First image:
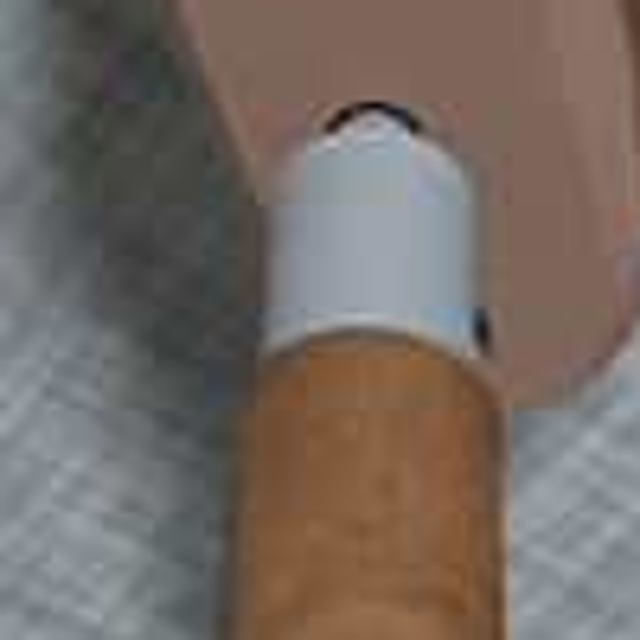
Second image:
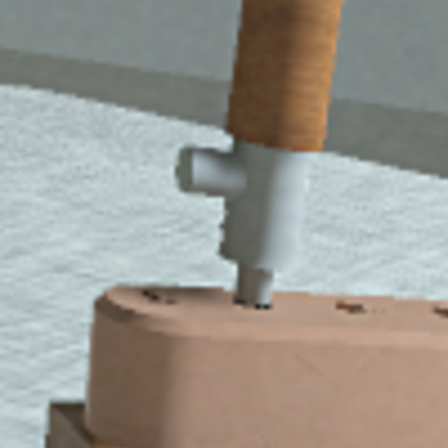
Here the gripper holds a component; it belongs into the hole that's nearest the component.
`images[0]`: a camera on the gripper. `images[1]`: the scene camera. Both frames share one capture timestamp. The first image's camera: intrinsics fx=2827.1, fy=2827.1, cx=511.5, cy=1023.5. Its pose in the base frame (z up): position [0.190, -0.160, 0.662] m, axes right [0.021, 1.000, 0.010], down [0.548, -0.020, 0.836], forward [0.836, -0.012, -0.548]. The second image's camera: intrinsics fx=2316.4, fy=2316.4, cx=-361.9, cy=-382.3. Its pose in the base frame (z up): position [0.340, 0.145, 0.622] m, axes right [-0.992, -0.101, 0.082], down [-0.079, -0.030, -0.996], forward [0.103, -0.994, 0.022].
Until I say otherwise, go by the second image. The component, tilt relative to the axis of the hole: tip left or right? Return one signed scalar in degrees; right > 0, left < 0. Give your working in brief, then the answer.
Tip at [251, 300]
30 mm back along its center line: [282, 73]
If it were straight, that would be at [269, 71]
The difference has a component of 13.1 px right
At about 7.95 px/mm, that's 13.1 / 7.95 = 1.6 mm
Its tail end leans asin(1.6 / 30) = 3° that way, so its tip points left
Answer: -3
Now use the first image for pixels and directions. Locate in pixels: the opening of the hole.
[374, 144]
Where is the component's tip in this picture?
[374, 148]
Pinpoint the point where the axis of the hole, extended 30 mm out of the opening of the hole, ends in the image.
[363, 588]
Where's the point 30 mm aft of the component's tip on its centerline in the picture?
[363, 567]
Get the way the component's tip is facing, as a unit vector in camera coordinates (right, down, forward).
[-0.01, -0.80, 0.59]
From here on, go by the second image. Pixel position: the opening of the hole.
[252, 302]
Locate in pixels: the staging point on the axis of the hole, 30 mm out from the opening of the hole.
[269, 73]
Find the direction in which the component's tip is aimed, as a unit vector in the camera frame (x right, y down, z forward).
[-0.14, 0.99, -0.01]
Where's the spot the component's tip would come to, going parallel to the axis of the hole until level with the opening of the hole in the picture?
[251, 302]
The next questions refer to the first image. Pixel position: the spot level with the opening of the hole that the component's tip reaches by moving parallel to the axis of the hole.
[374, 145]
